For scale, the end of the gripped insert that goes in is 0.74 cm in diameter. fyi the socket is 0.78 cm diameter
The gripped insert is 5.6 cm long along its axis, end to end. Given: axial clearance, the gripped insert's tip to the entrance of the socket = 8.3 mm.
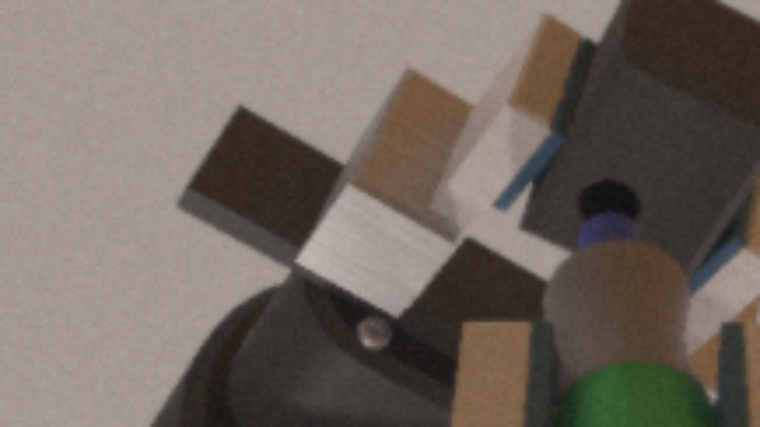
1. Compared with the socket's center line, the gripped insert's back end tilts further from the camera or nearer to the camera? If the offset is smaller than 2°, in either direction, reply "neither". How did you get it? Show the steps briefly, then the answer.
If it were straight, the gripped insert would be seen about 37° from end-on
It's seen about 30° from end-on
Its back end leans 37 - 30 = 7° nearer to the camera, so its tip points further from the camera
Answer: Nearer

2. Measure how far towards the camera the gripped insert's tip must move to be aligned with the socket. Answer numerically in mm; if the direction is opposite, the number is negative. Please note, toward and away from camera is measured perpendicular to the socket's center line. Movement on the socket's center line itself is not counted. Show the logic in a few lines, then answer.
Tip at (609, 237), socket at (608, 206)
Gap along the axis ≈ 8.3 mm
Pushed straight in, it lands at (617, 199)
Its miss has a component of 8.3 px nearer to the camera
Scale that way ≈ 6.43 px/mm
Offset = 8.3 / 6.43 = 1.3 mm
Answer: -1.3

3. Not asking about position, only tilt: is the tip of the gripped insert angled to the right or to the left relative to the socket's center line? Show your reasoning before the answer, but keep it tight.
Tip at (609, 237)
30 mm back along its center line: (627, 383)
If it were straight, that would be at (571, 405)
The difference has a component of 49.0 px to the right
At about 9.7 px/mm, that's 49.0 / 9.7 = 5.1 mm
Its back end leans asin(5.1 / 30) = 10° that way, so its tip points to the left
Answer: Left

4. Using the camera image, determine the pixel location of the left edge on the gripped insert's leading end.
(579, 233)

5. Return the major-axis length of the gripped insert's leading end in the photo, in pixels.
61

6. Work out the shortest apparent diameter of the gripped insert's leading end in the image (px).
52

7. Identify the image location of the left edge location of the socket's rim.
(579, 199)

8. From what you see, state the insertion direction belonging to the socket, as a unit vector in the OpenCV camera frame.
[0.13, -0.58, 0.80]

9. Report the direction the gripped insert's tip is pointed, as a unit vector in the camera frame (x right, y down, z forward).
[-0.06, -0.50, 0.86]

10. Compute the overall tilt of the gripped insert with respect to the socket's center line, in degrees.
13
